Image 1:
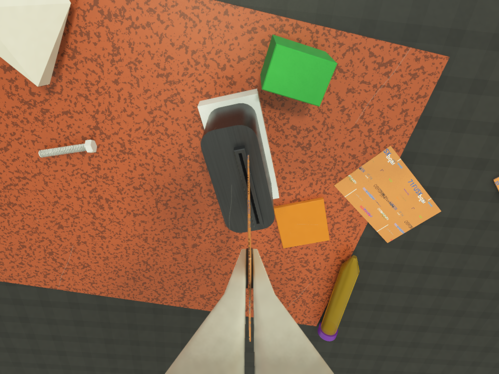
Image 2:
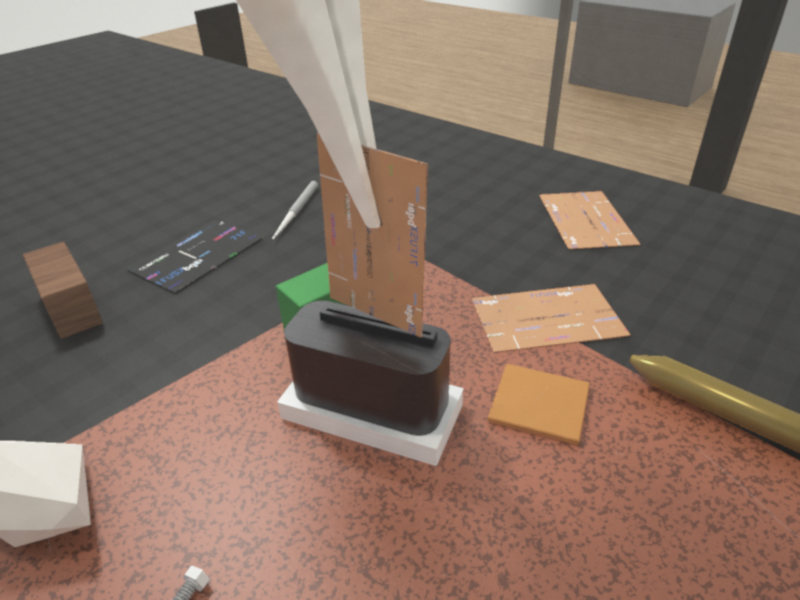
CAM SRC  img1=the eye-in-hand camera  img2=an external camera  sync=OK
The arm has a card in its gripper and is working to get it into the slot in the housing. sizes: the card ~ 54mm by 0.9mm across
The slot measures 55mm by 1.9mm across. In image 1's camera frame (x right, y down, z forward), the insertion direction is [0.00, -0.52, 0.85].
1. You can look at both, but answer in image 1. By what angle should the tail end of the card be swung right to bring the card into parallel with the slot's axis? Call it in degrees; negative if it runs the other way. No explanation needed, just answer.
-1
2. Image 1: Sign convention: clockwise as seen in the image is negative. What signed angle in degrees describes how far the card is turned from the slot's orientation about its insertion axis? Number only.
-12
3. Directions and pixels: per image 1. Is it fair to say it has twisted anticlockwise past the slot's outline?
No
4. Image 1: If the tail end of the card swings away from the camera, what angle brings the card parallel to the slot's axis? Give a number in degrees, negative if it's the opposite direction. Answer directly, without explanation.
-1
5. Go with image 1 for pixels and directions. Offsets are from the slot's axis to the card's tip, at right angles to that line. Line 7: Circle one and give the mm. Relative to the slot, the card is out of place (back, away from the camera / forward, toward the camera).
Forward, toward the camera, 1 mm
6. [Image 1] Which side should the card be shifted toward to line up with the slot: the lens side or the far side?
the far side
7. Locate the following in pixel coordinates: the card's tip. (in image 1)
(248,192)
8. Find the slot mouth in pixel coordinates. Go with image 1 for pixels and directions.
(249,190)
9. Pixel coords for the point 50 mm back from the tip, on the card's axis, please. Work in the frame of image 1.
(249,246)
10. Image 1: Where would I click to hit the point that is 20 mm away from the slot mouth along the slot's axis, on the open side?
(249,208)
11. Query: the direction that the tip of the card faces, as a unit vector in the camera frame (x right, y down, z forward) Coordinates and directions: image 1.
[-0.01, -0.54, 0.84]
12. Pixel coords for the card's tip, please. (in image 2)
(374,316)
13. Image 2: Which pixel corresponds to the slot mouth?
(377,321)
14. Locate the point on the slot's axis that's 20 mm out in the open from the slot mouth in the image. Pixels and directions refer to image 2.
(375,288)
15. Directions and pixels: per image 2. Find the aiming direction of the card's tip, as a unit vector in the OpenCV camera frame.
[0.00, 0.80, 0.60]
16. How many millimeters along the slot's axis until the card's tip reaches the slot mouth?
3 mm
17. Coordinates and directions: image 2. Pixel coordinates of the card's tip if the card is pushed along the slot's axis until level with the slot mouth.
(374,321)
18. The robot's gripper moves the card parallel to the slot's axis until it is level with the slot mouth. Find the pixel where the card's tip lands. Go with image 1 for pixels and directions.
(248,189)
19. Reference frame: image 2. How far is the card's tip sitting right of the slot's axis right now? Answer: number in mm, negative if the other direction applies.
-1
